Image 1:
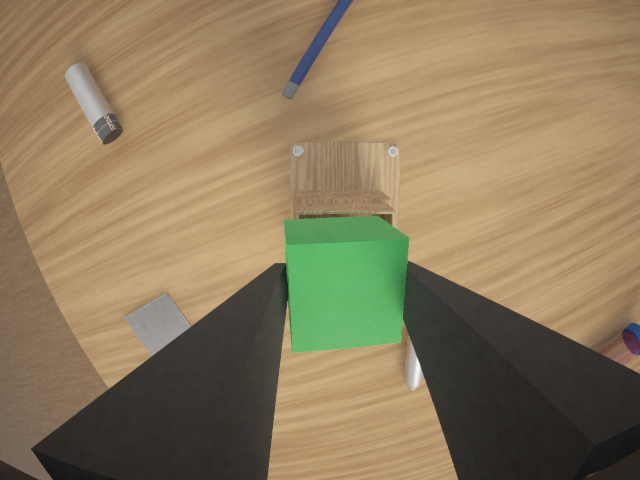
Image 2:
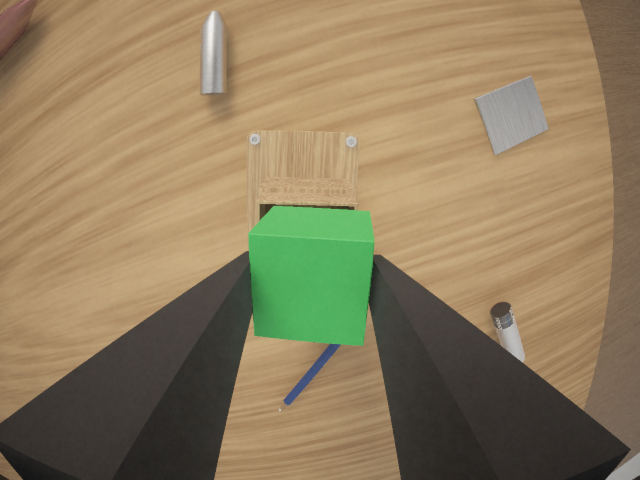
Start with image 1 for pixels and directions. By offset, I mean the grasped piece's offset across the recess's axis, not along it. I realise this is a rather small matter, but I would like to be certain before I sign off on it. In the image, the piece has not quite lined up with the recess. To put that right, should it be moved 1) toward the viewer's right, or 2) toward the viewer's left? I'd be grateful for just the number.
1
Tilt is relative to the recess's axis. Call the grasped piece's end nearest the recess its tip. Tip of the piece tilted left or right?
Left
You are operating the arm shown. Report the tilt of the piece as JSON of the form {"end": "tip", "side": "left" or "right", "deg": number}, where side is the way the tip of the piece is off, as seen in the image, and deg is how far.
{"end": "tip", "side": "left", "deg": 7.9}
